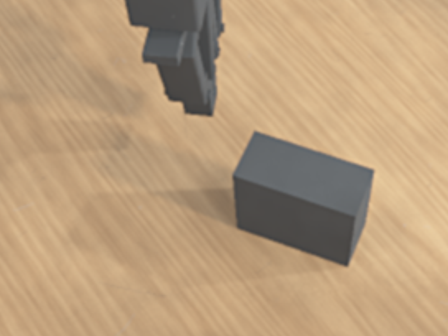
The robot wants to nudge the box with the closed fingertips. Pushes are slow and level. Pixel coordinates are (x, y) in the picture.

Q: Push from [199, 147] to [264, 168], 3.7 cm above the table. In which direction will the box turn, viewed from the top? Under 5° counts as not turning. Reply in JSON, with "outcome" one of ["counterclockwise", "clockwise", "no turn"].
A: {"outcome": "no turn"}
